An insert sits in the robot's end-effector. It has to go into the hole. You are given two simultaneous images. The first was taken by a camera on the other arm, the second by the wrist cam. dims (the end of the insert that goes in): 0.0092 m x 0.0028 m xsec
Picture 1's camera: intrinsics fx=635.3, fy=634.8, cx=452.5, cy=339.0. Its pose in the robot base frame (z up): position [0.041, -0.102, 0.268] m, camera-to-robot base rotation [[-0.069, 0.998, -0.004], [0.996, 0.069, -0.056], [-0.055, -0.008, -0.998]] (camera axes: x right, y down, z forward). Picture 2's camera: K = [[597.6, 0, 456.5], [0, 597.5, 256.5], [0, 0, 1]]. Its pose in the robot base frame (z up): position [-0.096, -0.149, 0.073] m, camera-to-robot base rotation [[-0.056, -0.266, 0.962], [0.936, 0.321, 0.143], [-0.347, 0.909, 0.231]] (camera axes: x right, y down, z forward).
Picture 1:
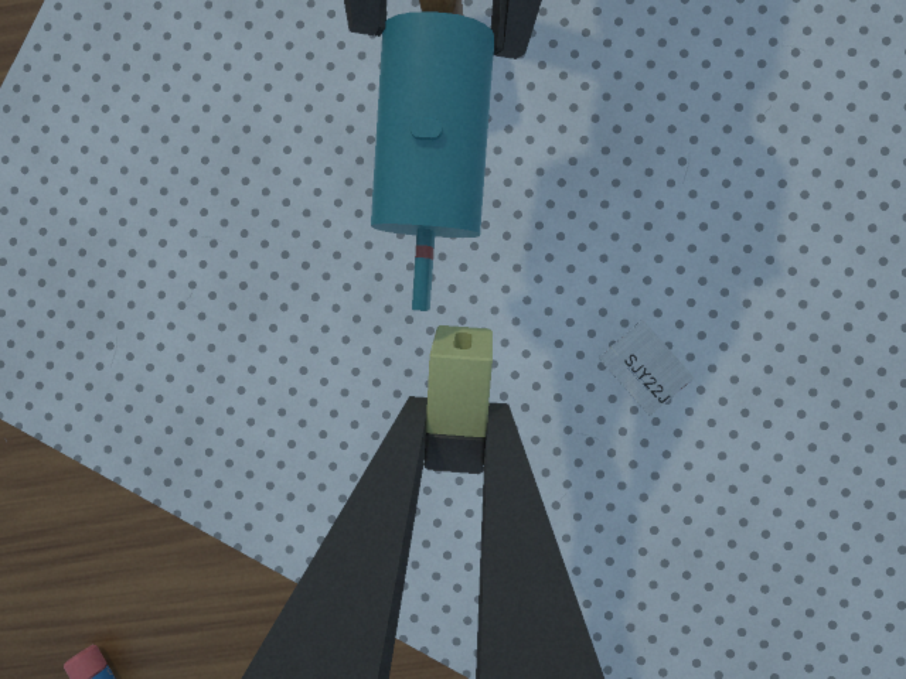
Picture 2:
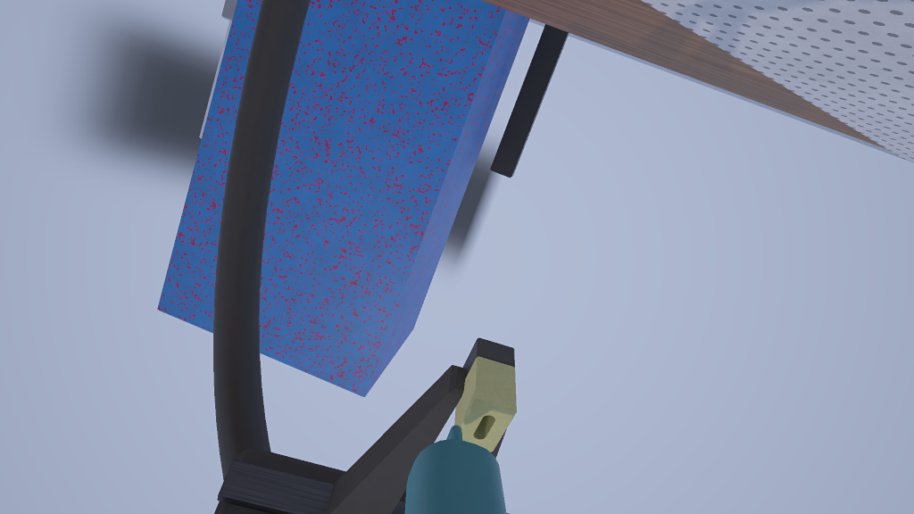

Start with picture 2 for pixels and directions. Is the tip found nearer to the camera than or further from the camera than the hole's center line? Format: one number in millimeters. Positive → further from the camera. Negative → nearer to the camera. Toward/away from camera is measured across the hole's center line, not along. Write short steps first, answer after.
Picture 2: tip at [451, 439], hole at [484, 427]
Picture 1: tip at [421, 310], hole at [463, 340]
Let g be the gap along the axis, d the offset away from picture 2's camera, and s the offset to the right in picture 2
s ≈ -8.1 mm
In picture 2 it looks 3.1 mm out along the axis: 0.76 g + 0.64 d + 0.02 s = 3.1
In picture 1 it looks 5.2 mm out along the axis: 0.94 g - 0.32 d + 0.1 s = 5.2
Solving: g = 5.8 mm, d = -1.8 mm
Answer: -1.8

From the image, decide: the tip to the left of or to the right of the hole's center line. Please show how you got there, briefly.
Tip at [451, 439], hole at [484, 427]
Gap along the axis ≈ 5.7 mm
Pushed straight in, it lands at [453, 421]
Its miss has a component of 31.4 px to the left
Scale that way ≈ 3.88 px/mm
Offset = 31.4 / 3.88 = 8.1 mm
Answer: left

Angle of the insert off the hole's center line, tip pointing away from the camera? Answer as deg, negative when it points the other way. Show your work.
If it were straight, the insert would be seen about 51° from end-on
It's seen about 37° from end-on
Its back end leans 51 - 37 = 14° nearer to the camera, so its tip points further from the camera
Answer: 14

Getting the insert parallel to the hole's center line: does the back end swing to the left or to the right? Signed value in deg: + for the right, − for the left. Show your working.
Tip at [451, 439]
20 mm back along its center line: [454, 496]
If it were straight, that would be at [446, 512]
The difference has a component of 7.3 px to the right
At about 4.54 px/mm, that's 7.3 / 4.54 = 1.6 mm
Its back end leans asin(1.6 / 20) = 5° that way, so its tip points to the left
Answer: -5
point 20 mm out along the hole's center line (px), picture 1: [470, 236]
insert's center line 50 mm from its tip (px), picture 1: [439, 35]
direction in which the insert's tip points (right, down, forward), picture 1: [-0.07, 0.99, 0.07]
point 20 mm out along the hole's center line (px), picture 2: [482, 496]
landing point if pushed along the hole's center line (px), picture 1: [419, 338]

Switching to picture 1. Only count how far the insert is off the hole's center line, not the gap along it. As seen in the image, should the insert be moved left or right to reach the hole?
Right

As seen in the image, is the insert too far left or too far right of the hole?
Too far left
